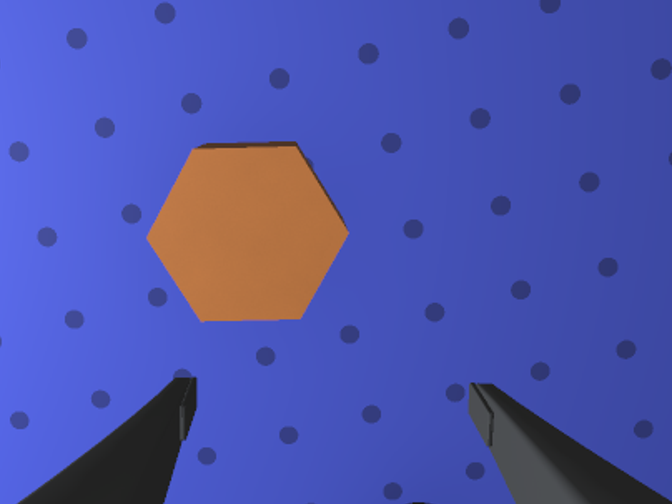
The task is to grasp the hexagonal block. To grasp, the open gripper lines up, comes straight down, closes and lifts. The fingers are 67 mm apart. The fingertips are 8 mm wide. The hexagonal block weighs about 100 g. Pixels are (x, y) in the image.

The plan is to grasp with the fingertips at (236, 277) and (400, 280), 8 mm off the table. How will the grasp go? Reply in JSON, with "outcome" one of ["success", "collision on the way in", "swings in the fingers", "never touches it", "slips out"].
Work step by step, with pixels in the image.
Way in: a finger hits the hexagonal block at (230, 284).
Answer: {"outcome": "collision on the way in"}
